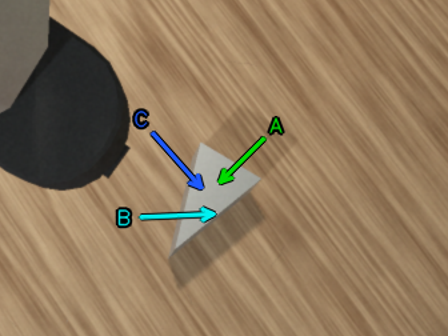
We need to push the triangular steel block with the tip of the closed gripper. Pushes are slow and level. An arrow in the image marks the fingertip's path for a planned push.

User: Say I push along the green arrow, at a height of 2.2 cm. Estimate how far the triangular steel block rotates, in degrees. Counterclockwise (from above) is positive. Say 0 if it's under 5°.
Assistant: 0
